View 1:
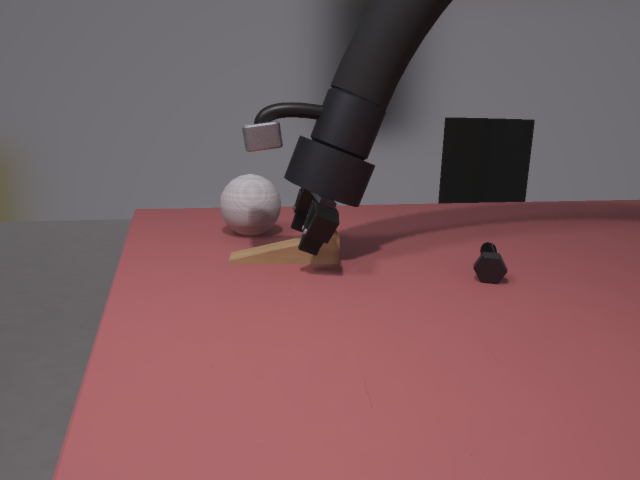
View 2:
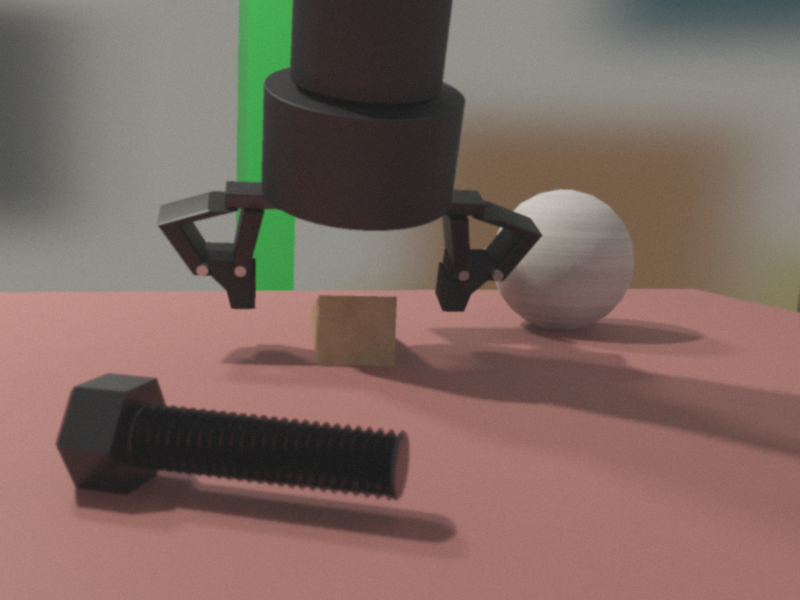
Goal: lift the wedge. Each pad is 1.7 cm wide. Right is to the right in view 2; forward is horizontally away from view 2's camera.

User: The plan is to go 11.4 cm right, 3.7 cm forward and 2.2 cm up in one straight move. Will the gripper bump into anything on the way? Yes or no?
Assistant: Yes
